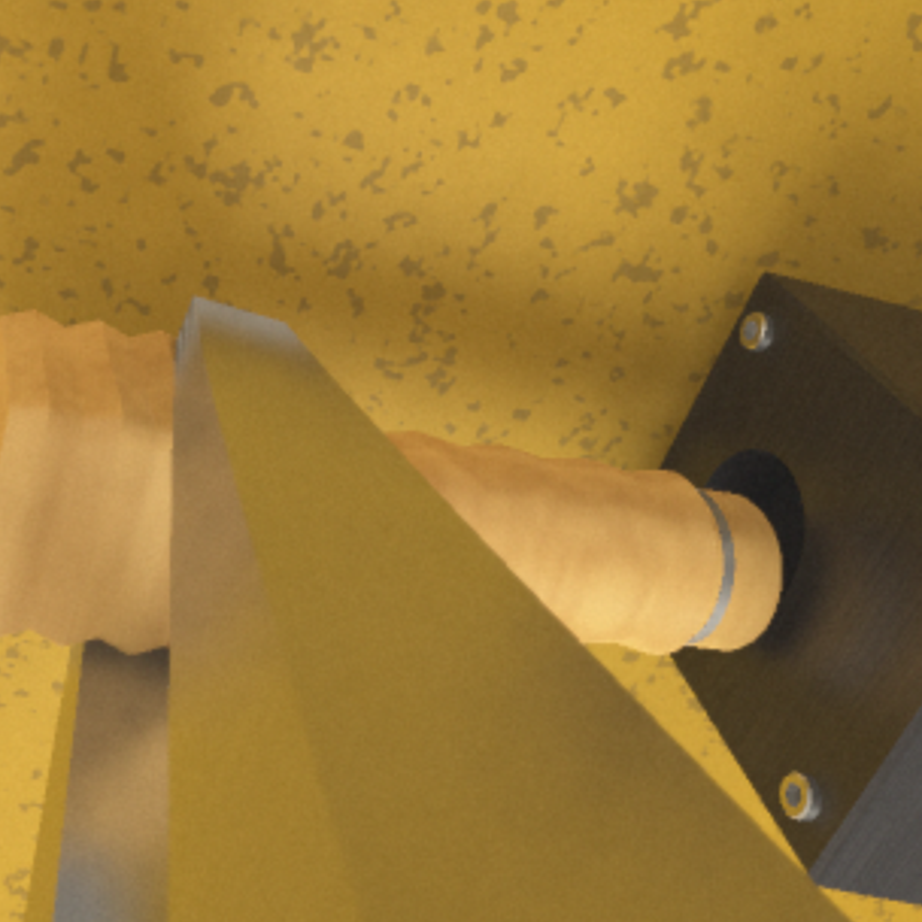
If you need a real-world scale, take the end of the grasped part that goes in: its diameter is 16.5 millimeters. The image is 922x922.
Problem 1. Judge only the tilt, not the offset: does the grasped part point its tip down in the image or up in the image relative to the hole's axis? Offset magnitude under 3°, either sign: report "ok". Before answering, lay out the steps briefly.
Tip at [730, 571]
50 mm back along its center line: [288, 507]
If it were straight, that would be at [289, 475]
The difference has a component of 31.9 px down in the image
At about 9.96 px/mm, that's 31.9 / 9.96 = 3.2 mm
Its back end leans asin(3.2 / 50) = 4° that way, so its tip points up in the image
Final answer: up
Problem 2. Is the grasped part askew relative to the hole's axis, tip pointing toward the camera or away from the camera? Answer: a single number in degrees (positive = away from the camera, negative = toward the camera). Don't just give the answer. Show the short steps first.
If it were straight, the grasped part would be seen about 55° from end-on
It's seen about 53° from end-on
Its back end leans 55 - 53 = 2° toward the camera, so its tip points away from the camera
Final answer: 2
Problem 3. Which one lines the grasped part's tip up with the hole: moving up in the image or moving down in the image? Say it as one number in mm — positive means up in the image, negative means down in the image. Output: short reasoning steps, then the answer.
Tip at [730, 571], hole at [744, 533]
Gap along the axis ≈ 2.6 mm
Pushed straight in, it lands at [752, 576]
Its miss has a component of 39.9 px down in the image
Scale that way ≈ 9.32 px/mm
Offset = 39.9 / 9.32 = 4.3 mm
Final answer: 4.3
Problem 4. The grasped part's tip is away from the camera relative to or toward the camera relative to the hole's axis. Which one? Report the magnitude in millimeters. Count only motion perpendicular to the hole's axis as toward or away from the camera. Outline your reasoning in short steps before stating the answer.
Tip at [730, 571], hole at [744, 533]
Gap along the axis ≈ 2.6 mm
Pushed straight in, it lands at [752, 576]
Its miss has a component of 14.9 px toward the camera
Scale that way ≈ 6.13 px/mm
Offset = 14.9 / 6.13 = 2.4 mm
Final answer: toward, 2.4 mm
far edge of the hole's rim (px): [692, 523]
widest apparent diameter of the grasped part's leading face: 149 px
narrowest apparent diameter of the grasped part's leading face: 97 px
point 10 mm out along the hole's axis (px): [661, 515]
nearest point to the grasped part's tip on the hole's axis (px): [722, 529]
